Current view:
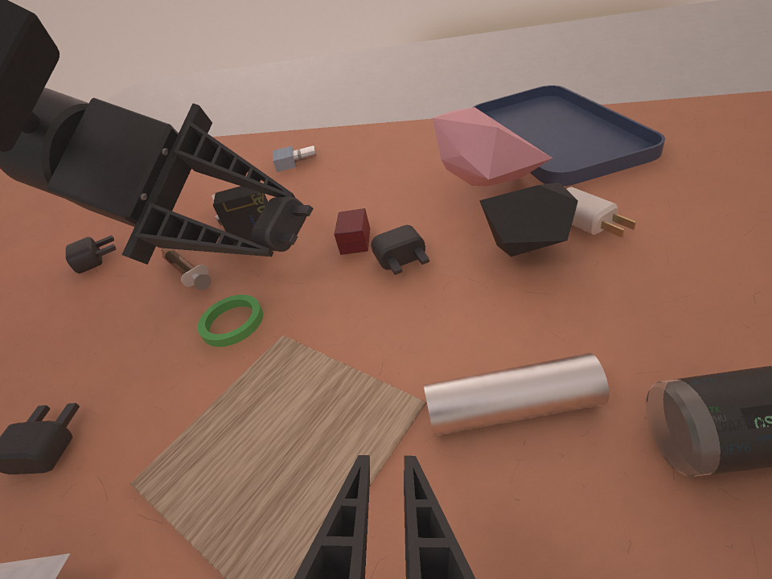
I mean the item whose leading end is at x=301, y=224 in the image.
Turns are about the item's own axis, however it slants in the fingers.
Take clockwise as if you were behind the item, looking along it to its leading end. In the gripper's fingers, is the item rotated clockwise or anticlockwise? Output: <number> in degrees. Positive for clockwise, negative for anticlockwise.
-7
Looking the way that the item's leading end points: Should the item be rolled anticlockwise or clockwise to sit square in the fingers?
Clockwise
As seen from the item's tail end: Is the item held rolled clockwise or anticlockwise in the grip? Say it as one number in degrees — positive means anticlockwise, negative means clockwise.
7
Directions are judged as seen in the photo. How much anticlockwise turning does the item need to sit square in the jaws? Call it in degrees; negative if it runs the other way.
7
